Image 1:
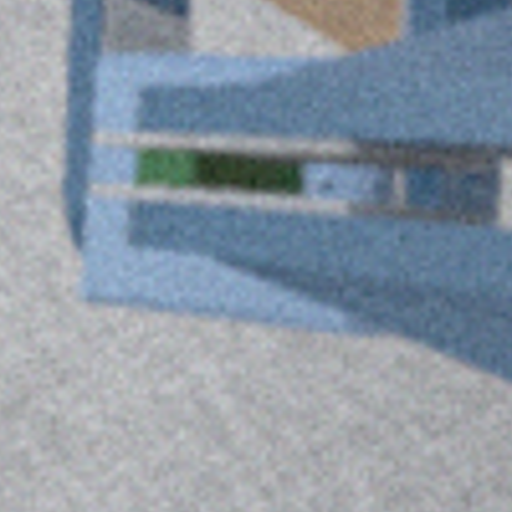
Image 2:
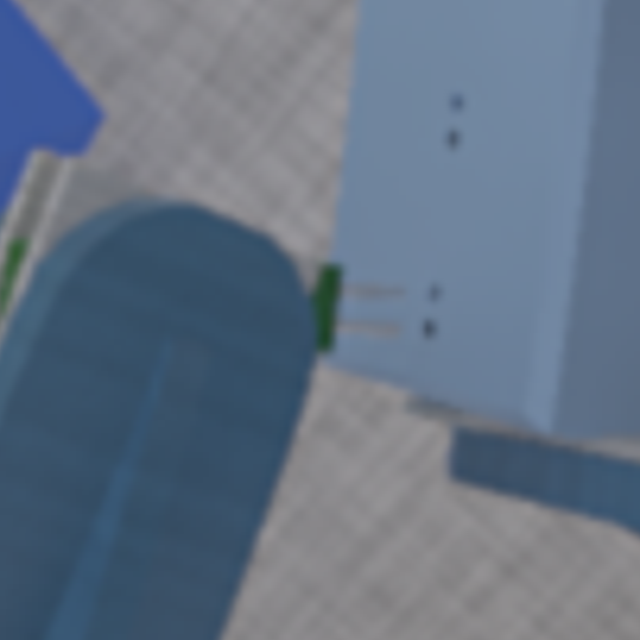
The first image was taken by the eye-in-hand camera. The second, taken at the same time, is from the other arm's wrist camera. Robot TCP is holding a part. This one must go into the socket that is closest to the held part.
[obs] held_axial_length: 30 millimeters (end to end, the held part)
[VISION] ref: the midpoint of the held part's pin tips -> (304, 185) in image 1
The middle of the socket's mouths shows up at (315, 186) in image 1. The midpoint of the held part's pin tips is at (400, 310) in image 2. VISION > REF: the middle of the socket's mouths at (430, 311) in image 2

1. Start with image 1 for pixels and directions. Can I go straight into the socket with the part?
Yes. It's lined up and straight, so slide it straight in.

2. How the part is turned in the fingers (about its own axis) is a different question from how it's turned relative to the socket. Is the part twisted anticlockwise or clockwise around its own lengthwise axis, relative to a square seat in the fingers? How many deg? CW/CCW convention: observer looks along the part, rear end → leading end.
Unclear from this view: somewhere between 28° clockwise and 6° anticlockwise. A closer look or another angle would help.
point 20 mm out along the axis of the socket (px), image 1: (228, 175)
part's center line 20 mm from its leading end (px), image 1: (215, 174)
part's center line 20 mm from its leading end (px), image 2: (152, 296)
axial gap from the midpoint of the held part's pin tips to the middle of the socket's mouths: 2.7 mm
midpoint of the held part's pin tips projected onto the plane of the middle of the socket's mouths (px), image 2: (430, 311)
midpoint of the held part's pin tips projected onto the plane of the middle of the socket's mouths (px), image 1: (315, 186)
